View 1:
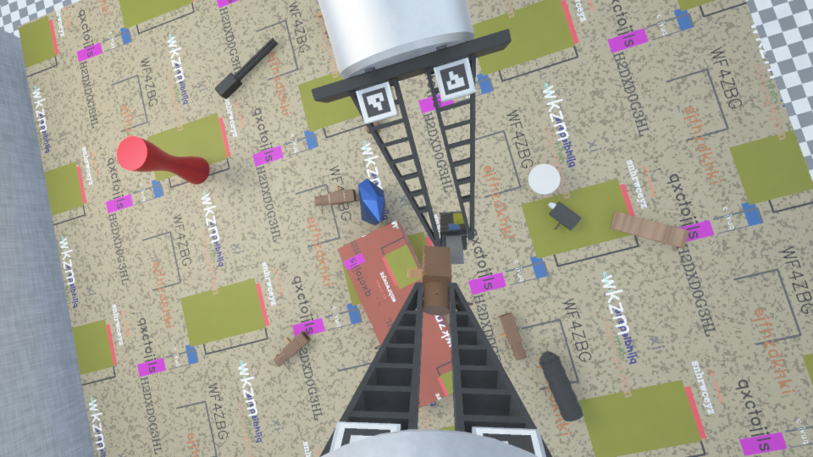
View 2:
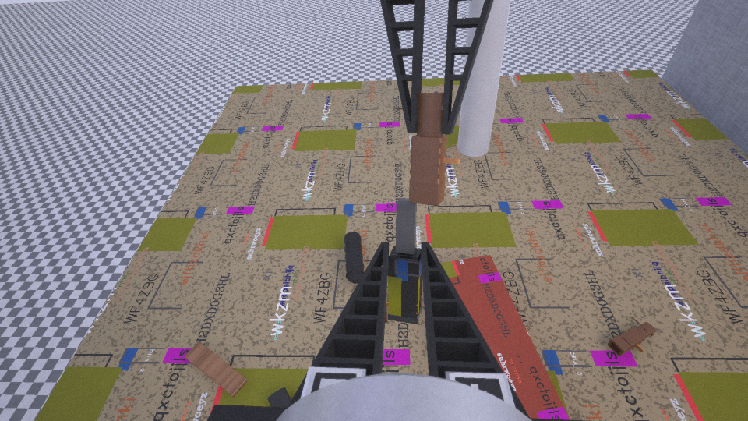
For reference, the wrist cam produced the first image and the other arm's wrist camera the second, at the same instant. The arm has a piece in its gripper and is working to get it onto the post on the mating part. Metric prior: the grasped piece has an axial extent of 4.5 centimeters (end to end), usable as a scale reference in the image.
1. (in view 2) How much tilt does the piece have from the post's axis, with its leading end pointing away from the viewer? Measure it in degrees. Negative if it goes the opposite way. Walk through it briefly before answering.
If it were straight, the piece would be seen about 68° from end-on
It's seen about 74° from end-on
Its back end leans 74 - 68 = 6° away from the viewer, so its leading end points toward the viewer
Answer: -6

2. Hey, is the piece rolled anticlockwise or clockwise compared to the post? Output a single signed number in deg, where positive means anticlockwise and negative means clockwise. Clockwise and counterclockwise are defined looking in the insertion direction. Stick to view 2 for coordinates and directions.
-8

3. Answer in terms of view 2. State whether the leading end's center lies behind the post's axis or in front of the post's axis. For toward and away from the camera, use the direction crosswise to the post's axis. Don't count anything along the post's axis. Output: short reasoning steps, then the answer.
View 2: leading end at (426,201), post at (406,199)
View 1: leading end at (436,255), post at (455,259)
Let g be the gap along the axis, d the offset away from view 2's camera, and s the offset to the right in view 2
s ≈ 8.6 mm
In view 2 it looks -0.5 mm out along the axis: 0.93 g + 0.36 d - 0.01 s = -0.5
In view 1 it looks -2.5 mm out along the axis: 0.39 g + 0.91 d + 0.11 s = -2.5
Solving: g = 1.2 mm, d = -4.3 mm
Answer: In front

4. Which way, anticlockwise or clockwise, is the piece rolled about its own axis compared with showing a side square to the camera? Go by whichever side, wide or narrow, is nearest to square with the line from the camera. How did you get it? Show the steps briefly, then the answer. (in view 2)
Across its leading end, its midline runs from (412,199) to (441,203)
Square to the camera, that would run from (411,200) to (441,201)
So it's rolled about 15° clockwise
Answer: Clockwise

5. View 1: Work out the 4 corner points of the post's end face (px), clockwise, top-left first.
(448,256), (461,255), (461,262), (449,263)

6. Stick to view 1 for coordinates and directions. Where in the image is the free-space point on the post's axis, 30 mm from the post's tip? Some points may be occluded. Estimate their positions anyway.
(457,287)

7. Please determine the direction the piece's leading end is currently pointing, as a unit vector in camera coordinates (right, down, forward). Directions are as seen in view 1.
[0.07, -0.40, 0.91]

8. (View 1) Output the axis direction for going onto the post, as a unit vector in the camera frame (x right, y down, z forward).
[0.08, -0.31, 0.95]

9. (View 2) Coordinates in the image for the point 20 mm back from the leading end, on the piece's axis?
(428,154)

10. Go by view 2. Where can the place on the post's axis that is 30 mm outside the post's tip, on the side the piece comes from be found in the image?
(407,132)

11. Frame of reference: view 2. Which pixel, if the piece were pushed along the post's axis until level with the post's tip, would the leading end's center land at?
(426,204)

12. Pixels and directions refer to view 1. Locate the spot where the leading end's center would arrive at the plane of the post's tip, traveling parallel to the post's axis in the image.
(436,254)

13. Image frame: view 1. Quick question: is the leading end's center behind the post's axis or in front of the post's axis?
In front

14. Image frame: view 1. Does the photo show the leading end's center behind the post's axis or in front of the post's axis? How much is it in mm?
2.8 mm in front
